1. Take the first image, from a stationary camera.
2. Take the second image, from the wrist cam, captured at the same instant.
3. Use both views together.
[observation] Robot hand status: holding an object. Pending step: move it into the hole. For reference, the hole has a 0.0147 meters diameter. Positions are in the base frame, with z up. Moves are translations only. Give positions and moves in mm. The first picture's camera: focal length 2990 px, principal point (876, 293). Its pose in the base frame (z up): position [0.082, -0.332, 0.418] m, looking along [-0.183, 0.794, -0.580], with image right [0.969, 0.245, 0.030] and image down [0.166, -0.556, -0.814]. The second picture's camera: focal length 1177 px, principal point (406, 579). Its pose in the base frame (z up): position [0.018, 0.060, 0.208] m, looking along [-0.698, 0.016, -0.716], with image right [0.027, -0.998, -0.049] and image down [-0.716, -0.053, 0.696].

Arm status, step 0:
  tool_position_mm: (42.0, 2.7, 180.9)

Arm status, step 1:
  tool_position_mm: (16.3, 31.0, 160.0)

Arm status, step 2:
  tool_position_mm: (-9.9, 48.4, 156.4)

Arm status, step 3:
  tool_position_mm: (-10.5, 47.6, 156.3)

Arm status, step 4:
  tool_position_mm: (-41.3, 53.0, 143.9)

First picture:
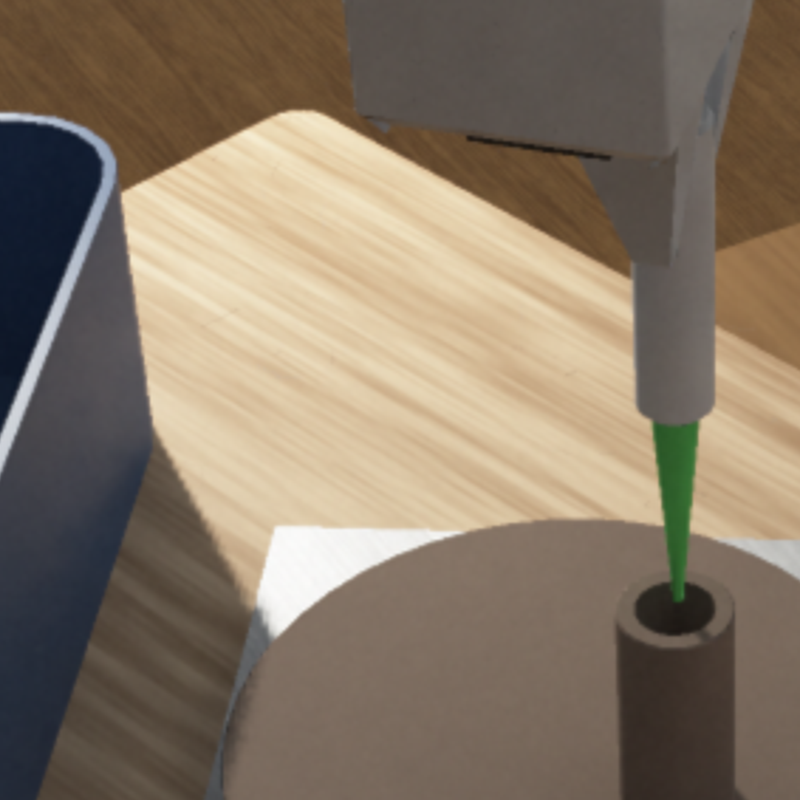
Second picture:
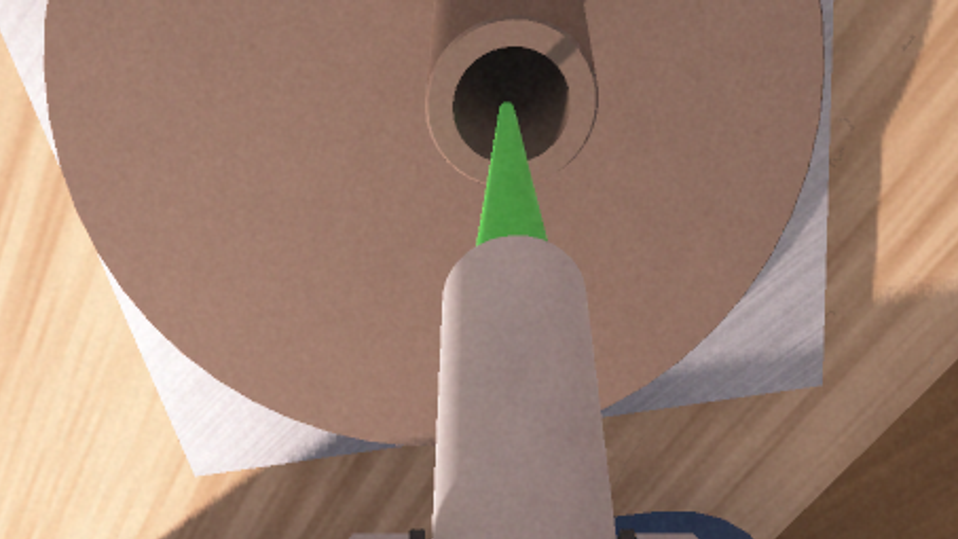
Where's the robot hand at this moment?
(-41.3, 53.0, 143.9)
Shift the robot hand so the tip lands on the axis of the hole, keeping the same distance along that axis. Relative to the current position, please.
(-0.4, -0.6, 0.0)
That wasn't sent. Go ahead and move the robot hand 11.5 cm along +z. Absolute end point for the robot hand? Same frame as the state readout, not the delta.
(-41.3, 53.0, 258.9)
